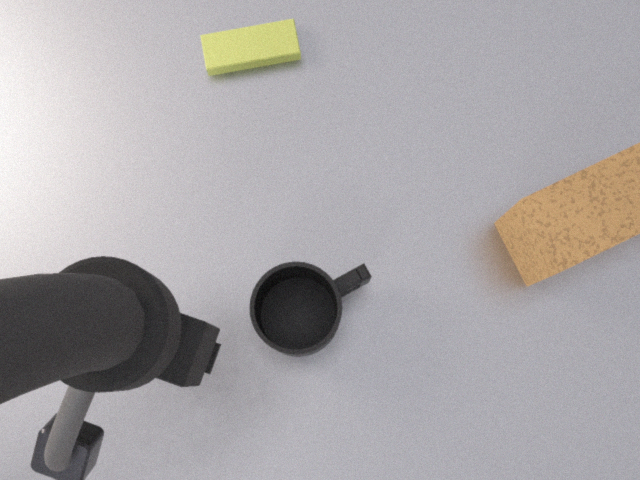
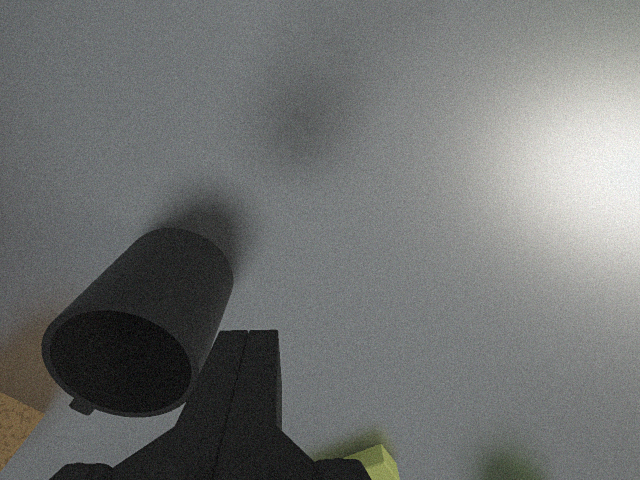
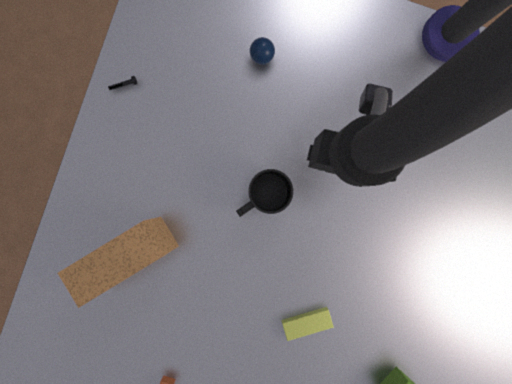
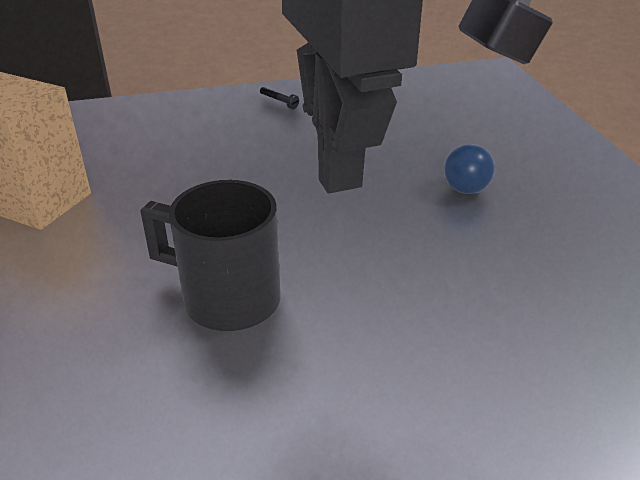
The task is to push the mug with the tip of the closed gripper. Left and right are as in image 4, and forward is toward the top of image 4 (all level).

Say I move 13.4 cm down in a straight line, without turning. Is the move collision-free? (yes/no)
no
